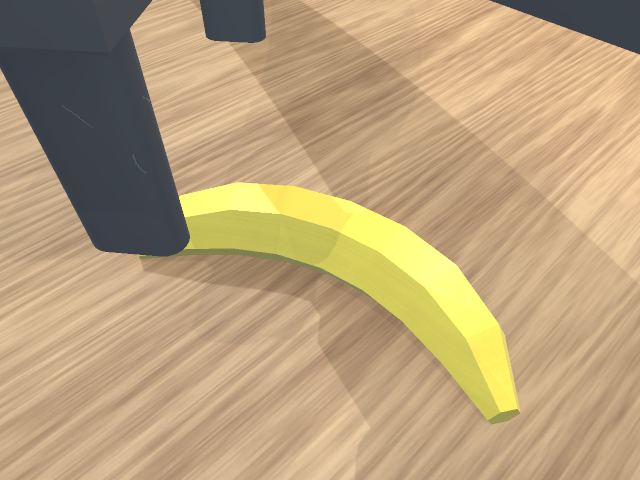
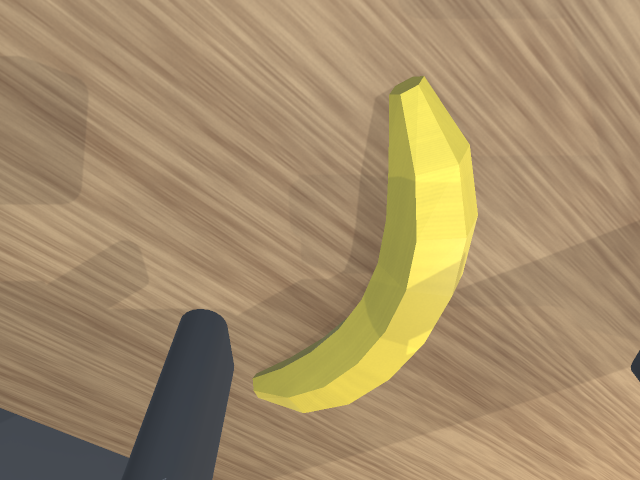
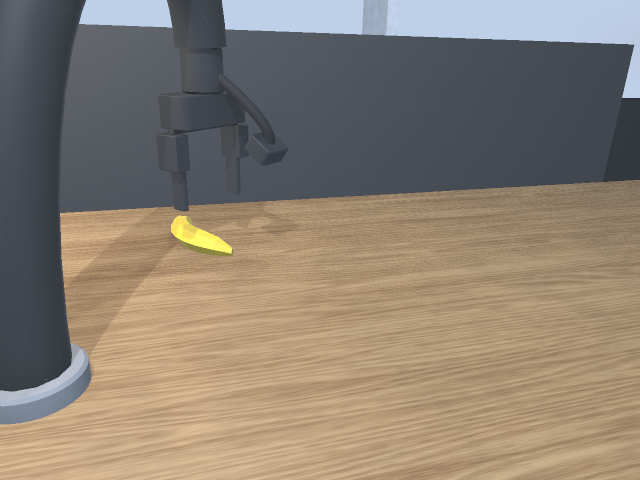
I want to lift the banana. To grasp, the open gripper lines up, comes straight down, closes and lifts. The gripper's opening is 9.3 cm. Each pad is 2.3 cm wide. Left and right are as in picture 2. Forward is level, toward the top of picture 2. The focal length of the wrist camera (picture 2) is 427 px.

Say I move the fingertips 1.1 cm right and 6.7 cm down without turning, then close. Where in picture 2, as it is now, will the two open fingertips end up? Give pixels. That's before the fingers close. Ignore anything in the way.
(294, 201) and (555, 200)

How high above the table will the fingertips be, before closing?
0.6 cm

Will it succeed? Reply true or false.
true

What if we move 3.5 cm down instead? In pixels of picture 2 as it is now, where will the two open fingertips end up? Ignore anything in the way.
(250, 254) and (567, 252)

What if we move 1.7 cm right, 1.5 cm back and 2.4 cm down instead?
(310, 319) and (629, 317)

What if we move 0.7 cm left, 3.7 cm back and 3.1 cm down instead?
(238, 351) and (517, 349)
